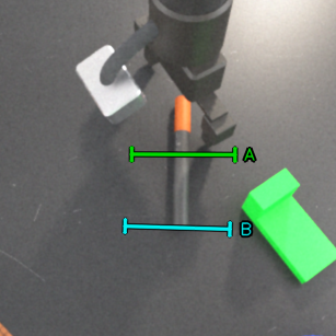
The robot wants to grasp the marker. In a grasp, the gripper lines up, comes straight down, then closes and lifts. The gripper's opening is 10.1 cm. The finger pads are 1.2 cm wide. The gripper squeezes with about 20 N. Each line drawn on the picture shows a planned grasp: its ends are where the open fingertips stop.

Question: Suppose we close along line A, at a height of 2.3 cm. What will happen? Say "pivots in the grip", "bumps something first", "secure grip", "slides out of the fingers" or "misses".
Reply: misses
